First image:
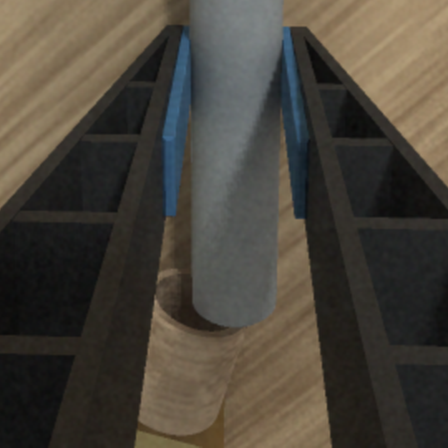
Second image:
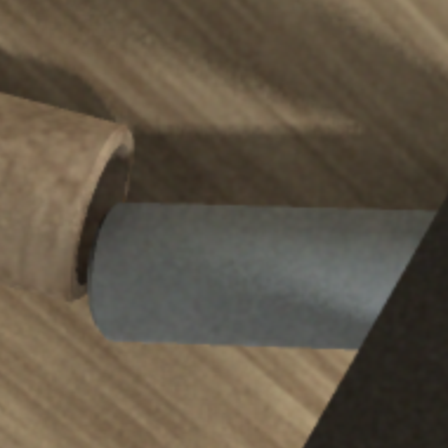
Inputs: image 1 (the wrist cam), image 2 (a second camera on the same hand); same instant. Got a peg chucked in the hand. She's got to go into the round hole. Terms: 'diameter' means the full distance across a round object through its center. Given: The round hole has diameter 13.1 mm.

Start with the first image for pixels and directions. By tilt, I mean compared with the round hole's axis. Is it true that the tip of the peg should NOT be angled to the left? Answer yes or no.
no
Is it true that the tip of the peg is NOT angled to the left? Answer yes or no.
yes
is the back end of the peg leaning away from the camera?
no
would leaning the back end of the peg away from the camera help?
yes
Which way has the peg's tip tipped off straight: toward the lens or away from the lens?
Away from the lens, by 4°.
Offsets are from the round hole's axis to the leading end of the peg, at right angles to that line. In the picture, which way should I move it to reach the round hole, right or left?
left
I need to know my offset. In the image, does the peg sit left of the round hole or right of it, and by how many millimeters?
Right of it, 5.3 mm
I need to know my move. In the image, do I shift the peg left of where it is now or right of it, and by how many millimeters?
Left of it, 5.3 mm
